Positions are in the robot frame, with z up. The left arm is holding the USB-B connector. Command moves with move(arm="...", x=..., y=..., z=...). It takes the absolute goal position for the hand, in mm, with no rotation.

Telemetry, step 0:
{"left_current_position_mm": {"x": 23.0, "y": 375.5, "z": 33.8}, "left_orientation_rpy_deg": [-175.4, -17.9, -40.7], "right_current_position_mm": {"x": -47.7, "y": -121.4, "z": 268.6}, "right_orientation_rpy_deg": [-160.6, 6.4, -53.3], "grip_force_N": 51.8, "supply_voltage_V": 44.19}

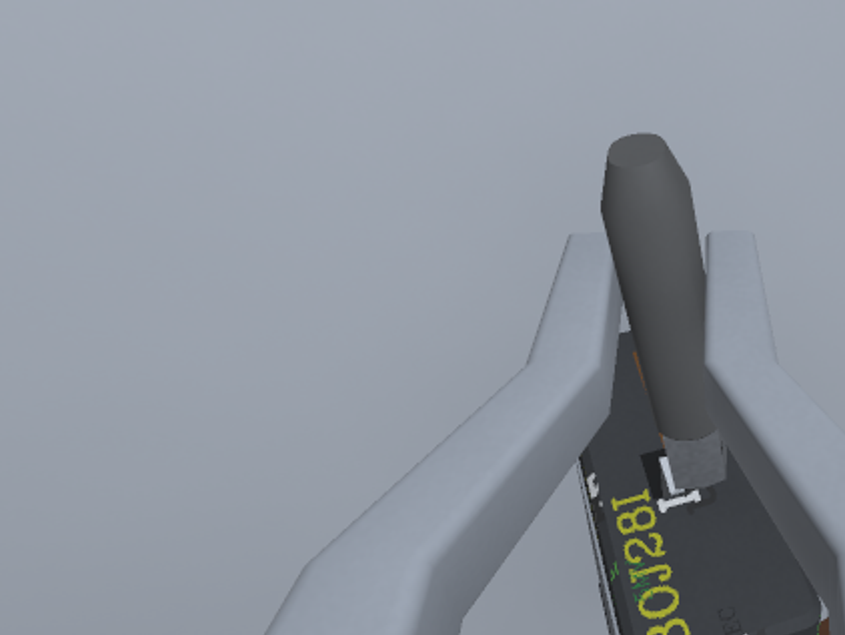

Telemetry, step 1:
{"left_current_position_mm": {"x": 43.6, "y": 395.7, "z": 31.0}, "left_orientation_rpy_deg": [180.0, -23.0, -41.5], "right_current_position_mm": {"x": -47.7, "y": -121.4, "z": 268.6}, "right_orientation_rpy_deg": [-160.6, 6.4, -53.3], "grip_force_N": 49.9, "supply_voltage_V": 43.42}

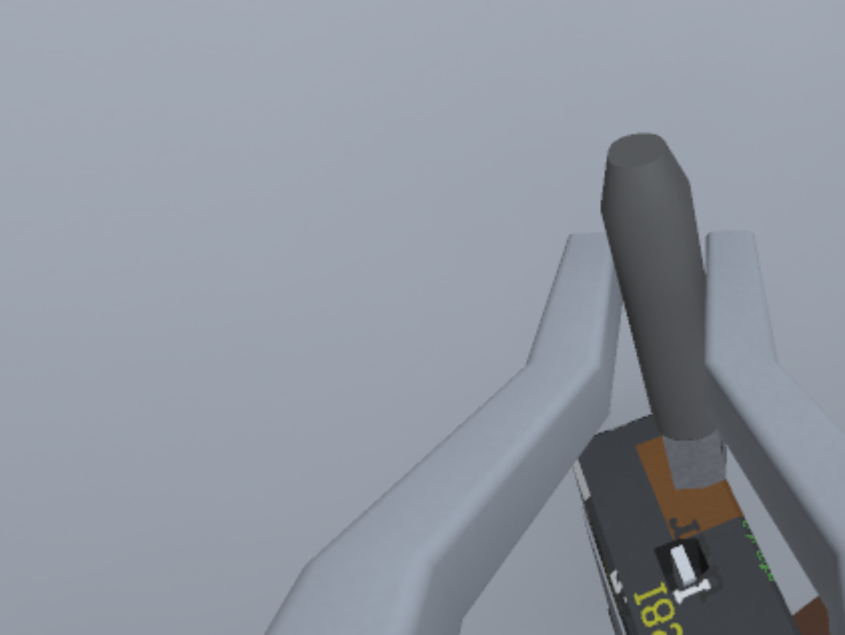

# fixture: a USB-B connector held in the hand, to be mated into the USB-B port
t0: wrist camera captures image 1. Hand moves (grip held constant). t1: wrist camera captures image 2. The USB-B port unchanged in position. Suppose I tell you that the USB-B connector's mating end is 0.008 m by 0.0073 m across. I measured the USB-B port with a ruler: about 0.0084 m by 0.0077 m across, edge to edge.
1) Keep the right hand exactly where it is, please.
move(arm="right", x=-47.7, y=-121.4, z=268.6)
